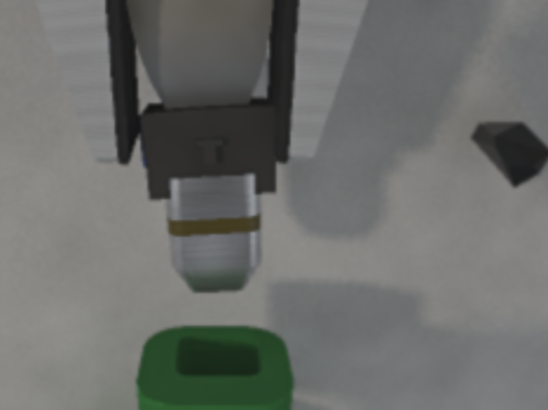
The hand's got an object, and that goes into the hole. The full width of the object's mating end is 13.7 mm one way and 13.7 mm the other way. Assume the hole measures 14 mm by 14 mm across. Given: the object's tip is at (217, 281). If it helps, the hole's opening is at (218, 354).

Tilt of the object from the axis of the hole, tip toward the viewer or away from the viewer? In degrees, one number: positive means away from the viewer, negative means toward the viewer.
2
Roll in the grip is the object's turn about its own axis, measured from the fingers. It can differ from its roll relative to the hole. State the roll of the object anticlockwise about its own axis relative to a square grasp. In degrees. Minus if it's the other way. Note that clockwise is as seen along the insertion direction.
0
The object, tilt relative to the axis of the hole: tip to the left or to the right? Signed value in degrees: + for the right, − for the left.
3
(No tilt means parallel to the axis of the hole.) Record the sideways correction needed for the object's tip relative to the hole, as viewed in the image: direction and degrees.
Left, 3°
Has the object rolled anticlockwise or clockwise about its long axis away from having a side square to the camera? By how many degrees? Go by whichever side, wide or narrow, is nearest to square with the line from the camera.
0°
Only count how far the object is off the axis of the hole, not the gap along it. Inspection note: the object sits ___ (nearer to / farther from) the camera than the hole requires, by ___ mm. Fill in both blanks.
Farther from, 3.2 mm
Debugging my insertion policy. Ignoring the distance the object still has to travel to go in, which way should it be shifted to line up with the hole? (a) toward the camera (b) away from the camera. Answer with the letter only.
a
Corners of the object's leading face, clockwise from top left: (191, 272), (242, 269), (246, 290), (190, 293)
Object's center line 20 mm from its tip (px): (210, 161)
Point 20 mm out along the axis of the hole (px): (218, 240)
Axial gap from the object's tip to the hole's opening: 0.0120 m
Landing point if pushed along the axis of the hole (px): (217, 345)
